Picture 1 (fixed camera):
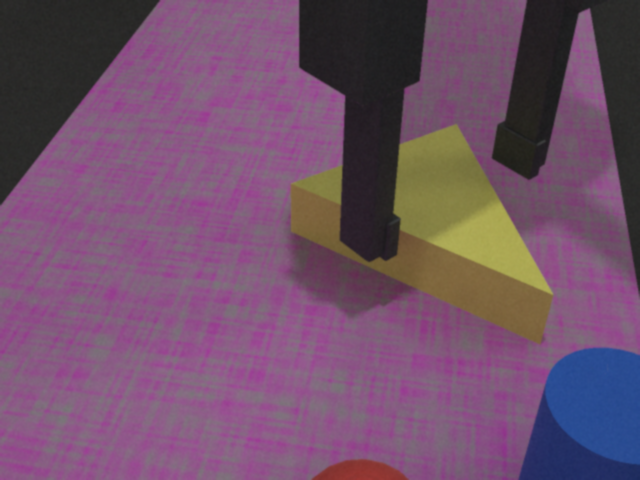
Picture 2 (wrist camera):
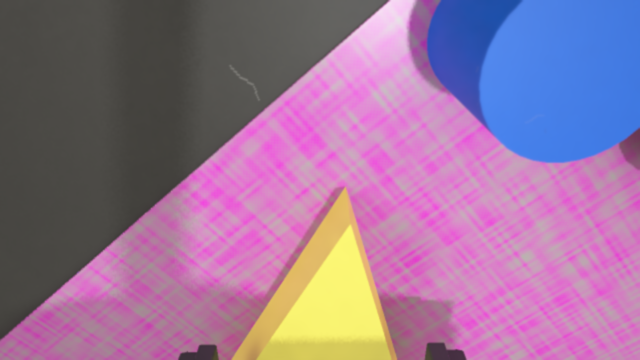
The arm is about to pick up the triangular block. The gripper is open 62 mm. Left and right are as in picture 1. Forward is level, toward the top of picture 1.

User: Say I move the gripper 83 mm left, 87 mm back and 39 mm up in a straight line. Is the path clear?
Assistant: Yes.
